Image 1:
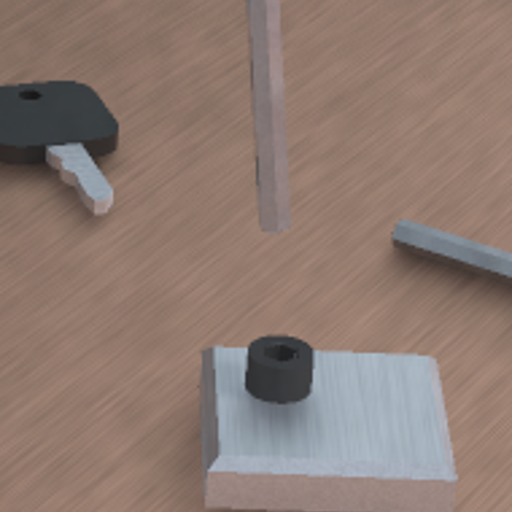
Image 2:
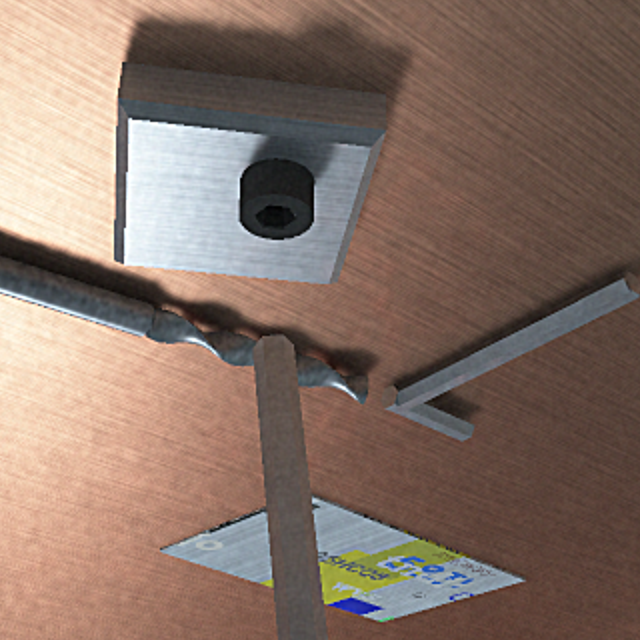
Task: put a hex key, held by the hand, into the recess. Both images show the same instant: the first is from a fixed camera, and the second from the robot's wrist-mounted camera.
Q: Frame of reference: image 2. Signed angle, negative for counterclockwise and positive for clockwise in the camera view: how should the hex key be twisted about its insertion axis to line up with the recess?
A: 9°
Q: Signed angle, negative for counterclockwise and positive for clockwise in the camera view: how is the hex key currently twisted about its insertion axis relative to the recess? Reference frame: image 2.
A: -9°
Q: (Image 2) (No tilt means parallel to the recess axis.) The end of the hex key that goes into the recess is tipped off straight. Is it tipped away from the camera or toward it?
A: away
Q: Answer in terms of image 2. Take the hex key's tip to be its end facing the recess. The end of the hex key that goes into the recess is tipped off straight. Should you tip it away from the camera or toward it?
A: toward
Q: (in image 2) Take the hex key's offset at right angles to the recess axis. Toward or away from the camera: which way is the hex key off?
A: Toward the camera
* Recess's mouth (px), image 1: x=281, y=351
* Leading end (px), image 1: x=275, y=227
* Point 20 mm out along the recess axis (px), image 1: x=291, y=233
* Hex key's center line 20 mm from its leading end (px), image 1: x=268, y=99
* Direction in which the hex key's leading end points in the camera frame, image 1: [0.05, 0.91, 0.41]
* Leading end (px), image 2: x=272, y=344
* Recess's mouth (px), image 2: x=276, y=217
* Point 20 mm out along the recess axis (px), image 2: x=271, y=347
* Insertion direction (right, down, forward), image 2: [0.00, -0.83, 0.56]
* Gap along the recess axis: 21 mm
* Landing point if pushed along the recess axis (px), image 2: x=277, y=206
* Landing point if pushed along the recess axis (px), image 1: x=264, y=351
